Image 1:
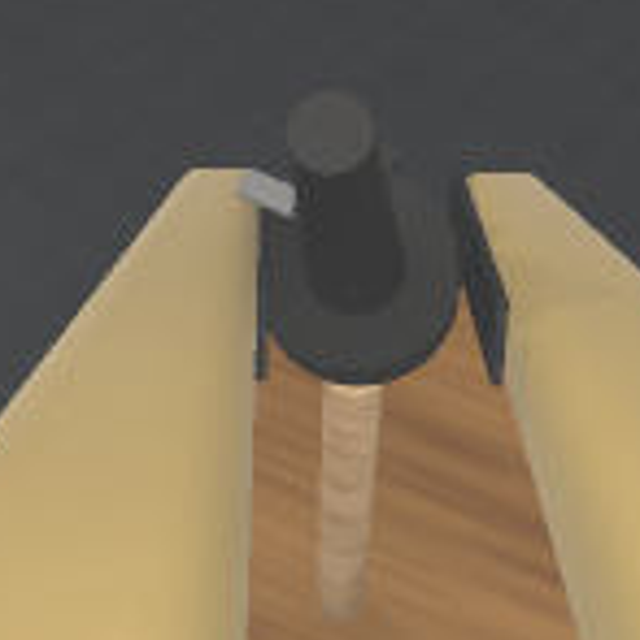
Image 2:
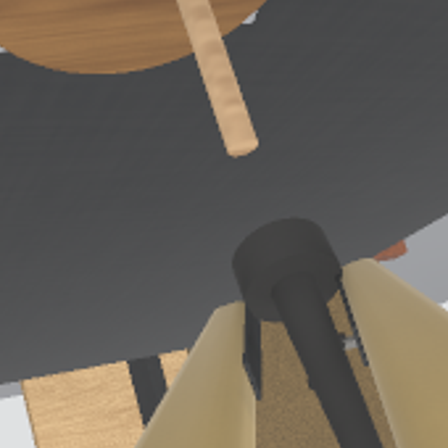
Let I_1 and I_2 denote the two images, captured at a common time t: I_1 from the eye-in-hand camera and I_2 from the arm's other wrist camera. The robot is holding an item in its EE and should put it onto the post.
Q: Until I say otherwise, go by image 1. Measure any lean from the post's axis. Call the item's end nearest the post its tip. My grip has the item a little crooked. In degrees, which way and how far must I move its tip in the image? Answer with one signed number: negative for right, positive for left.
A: 3.1°
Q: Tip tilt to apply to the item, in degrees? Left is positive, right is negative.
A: +3.1°
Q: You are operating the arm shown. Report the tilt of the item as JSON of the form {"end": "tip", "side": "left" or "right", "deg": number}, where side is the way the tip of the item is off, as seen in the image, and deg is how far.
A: {"end": "tip", "side": "right", "deg": 3.1}
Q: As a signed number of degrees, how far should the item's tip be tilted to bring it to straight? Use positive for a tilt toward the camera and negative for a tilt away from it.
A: +21.7°
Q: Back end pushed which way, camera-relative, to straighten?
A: Away from the camera.
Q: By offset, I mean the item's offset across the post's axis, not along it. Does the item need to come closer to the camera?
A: No.
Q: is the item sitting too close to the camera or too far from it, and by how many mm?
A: too close to the camera, 7.2 mm
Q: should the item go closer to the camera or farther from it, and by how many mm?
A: farther from the camera, 7.2 mm
